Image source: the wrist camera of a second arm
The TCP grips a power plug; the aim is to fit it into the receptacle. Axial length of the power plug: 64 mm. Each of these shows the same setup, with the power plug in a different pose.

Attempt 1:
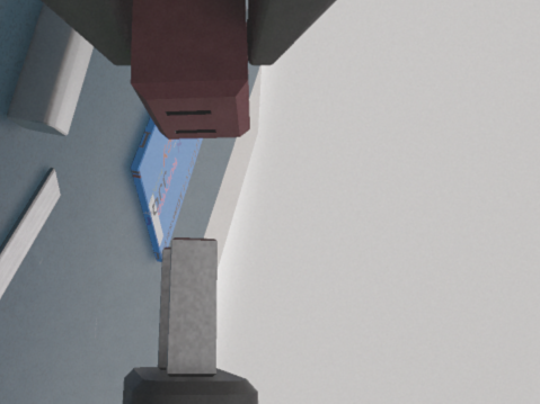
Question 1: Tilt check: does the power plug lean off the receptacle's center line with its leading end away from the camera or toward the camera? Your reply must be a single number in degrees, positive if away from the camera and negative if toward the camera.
+2
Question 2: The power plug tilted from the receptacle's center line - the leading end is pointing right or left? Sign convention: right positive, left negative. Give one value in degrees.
+2
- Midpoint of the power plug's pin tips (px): (188, 243)
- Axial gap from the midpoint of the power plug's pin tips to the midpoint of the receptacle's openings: 20.7 mm

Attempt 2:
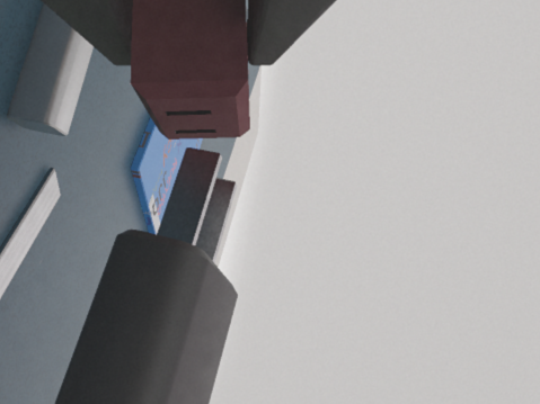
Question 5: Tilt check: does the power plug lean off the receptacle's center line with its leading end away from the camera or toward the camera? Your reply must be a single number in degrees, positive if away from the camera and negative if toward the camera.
+9
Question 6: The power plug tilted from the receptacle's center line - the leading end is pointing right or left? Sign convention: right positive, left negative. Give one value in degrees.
+18
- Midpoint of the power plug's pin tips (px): (213, 165)
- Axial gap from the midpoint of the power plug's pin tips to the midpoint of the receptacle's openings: 6.0 mm

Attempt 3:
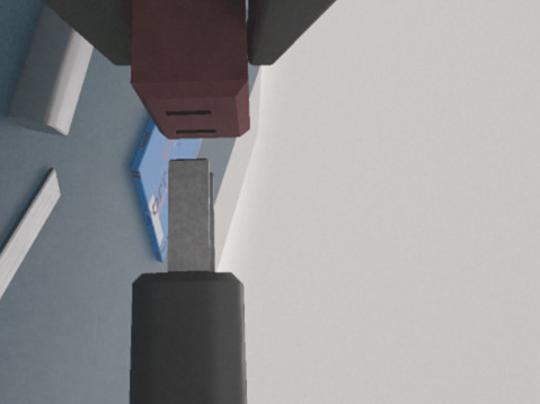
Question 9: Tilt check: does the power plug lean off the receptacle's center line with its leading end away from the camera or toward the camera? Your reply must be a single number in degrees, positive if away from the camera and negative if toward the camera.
0
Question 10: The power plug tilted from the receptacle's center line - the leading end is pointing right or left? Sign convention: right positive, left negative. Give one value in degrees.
0
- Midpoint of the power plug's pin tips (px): (192, 166)
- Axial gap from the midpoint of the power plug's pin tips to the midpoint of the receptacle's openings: 7.6 mm

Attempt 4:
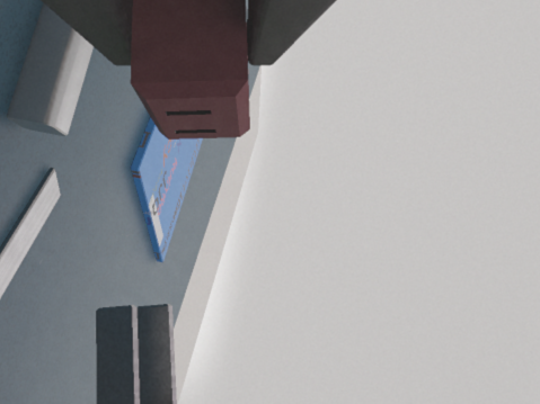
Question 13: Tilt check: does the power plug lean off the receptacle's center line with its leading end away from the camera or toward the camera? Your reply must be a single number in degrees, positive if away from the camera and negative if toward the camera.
+2
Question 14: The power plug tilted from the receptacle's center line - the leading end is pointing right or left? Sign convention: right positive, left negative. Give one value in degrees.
-3
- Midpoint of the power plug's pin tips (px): (135, 305)
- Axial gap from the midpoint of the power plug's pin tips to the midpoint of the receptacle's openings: 29.3 mm

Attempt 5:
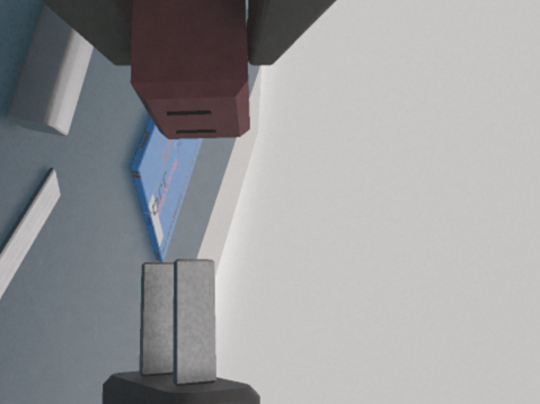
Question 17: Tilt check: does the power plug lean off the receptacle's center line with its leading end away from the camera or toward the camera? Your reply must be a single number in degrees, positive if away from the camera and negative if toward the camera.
-1
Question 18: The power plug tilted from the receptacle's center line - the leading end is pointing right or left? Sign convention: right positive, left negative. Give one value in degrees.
0
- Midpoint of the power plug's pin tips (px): (176, 260)
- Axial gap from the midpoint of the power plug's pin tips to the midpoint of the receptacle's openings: 22.6 mm

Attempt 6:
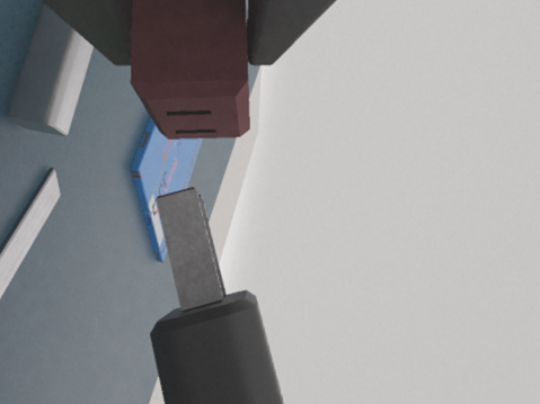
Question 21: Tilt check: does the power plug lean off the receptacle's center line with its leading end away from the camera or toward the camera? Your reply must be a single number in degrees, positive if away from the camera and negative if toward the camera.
-2
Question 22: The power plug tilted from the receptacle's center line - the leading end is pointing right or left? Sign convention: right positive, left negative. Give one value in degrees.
-14
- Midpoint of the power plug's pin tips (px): (180, 195)
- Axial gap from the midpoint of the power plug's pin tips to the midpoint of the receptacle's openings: 12.4 mm

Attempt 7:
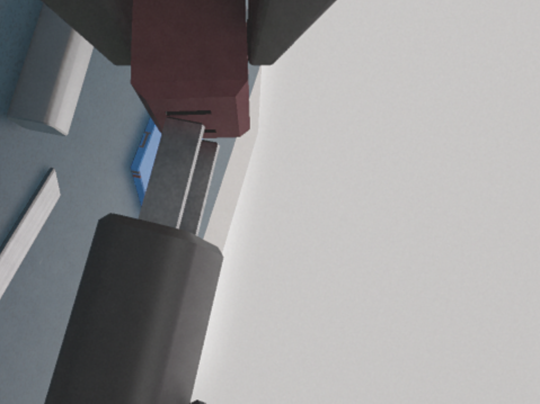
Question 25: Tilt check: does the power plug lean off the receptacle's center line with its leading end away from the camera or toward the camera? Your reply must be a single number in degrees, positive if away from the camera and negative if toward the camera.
-2
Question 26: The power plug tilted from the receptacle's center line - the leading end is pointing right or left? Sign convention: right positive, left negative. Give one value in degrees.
+15
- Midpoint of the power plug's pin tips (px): (194, 130)
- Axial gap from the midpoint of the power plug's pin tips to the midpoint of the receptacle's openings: 1.3 mm

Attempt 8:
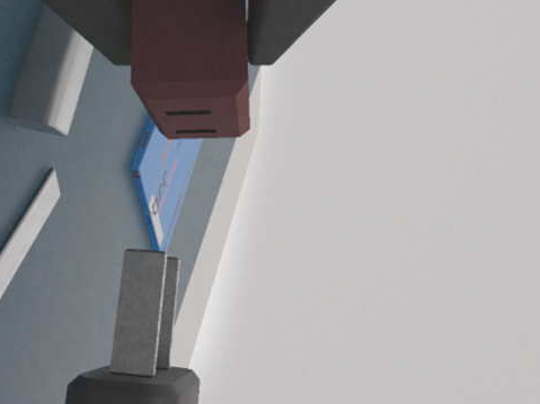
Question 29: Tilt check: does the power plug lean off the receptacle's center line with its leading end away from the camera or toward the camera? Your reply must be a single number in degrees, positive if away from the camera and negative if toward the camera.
0
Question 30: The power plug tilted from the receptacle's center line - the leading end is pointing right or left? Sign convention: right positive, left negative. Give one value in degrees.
+6
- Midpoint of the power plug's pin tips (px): (154, 253)
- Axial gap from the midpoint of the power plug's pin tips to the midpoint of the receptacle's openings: 21.4 mm
